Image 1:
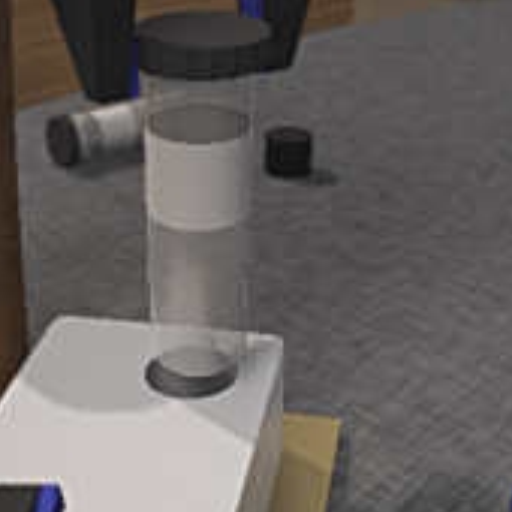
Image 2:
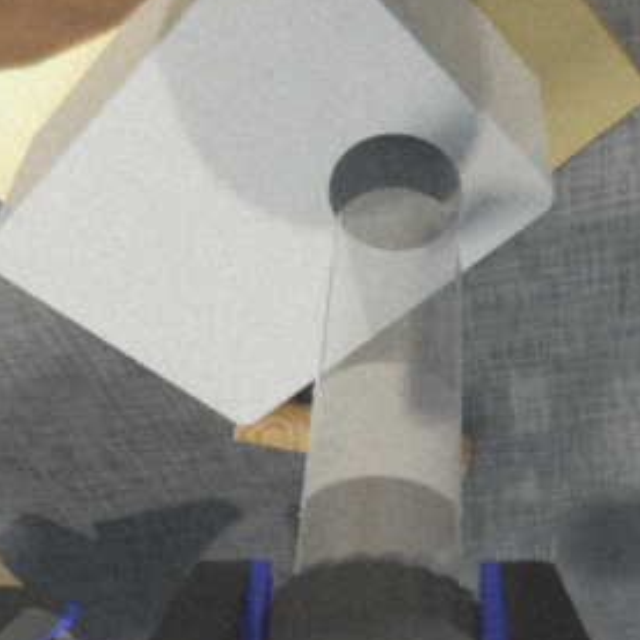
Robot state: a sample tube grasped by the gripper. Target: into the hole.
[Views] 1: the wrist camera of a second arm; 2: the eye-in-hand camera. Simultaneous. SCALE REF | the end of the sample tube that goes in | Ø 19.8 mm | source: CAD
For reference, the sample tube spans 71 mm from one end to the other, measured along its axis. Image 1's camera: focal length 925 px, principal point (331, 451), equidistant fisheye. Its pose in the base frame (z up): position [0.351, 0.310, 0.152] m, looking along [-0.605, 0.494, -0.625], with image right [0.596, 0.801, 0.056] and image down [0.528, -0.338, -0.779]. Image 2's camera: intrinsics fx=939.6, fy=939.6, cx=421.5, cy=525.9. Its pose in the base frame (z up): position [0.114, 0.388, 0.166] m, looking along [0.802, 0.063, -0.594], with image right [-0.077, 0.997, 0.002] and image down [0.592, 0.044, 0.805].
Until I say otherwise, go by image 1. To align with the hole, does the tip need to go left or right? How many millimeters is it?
1.7 mm left

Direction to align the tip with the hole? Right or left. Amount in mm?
1.7 mm left

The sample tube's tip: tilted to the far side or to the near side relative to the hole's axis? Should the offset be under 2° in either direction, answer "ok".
Far side

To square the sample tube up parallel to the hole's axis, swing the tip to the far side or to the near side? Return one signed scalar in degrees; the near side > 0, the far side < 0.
4

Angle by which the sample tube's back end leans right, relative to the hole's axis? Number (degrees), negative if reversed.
1

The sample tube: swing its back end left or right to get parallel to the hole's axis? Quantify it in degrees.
1° left

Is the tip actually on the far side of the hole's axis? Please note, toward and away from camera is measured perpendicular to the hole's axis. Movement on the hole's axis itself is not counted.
No
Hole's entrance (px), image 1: (191, 371)
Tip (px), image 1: (198, 350)
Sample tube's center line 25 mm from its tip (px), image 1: (198, 249)
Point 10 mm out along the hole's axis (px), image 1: (190, 333)
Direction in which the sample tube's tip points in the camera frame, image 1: [-0.08, 0.74, 0.67]
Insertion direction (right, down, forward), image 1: [-0.06, 0.78, 0.62]
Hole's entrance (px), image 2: (395, 195)
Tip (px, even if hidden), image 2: (396, 237)
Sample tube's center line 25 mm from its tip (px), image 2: (390, 358)
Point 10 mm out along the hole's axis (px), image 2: (394, 235)
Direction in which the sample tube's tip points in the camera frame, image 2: [0.02, -0.84, 0.54]
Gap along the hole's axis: 6.8 mm
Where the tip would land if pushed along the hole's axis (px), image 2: (397, 211)
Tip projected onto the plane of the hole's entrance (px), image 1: (199, 377)
